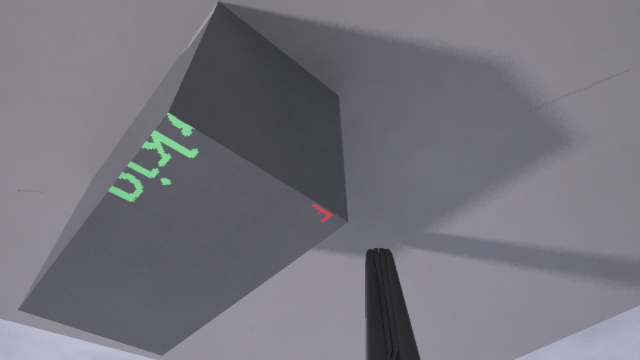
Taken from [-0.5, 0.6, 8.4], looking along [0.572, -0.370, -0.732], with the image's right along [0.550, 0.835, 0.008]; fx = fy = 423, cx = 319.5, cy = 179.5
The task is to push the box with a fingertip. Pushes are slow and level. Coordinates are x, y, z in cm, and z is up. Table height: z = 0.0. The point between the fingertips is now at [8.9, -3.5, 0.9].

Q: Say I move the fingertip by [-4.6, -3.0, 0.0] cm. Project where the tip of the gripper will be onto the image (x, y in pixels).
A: [192, 205]

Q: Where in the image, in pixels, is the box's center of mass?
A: [187, 196]

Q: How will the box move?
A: It slides, and turns clockwise by about 25° (seen from above).

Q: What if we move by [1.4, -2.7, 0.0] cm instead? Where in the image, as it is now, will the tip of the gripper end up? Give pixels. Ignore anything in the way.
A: [325, 304]

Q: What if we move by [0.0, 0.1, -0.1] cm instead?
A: [379, 252]

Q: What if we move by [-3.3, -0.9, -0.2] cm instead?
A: [286, 195]

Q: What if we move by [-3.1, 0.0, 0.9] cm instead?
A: [319, 219]
